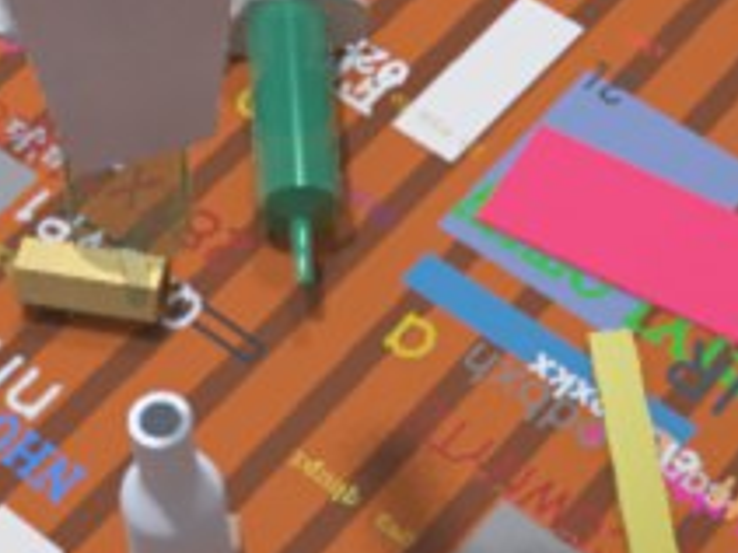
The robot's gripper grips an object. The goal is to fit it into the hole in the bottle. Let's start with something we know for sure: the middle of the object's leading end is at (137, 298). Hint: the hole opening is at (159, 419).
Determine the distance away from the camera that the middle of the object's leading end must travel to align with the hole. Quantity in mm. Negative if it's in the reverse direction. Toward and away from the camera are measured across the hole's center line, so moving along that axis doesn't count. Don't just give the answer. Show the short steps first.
Bottom at (137, 298), hole at (159, 419)
Gap along the axis ≈ 26.8 mm
Pushed straight in, it lands at (154, 399)
Its miss has a component of 20.7 px further from the camera
Scale that way ≈ 5.78 px/mm
Offset = 20.7 / 5.78 = 3.6 mm
Final answer: -3.6
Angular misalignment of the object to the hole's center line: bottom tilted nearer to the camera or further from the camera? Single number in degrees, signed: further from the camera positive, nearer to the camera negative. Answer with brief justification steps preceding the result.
If it were straight, the object would be seen about 35° from end-on
It's seen about 35° from end-on
Its tail end leans 35 - 35 = 0°
Final answer: 0
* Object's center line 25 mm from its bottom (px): (127, 188)
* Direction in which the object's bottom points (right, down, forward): [-0.02, 0.61, 0.79]
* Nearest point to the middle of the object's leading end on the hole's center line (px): (143, 319)
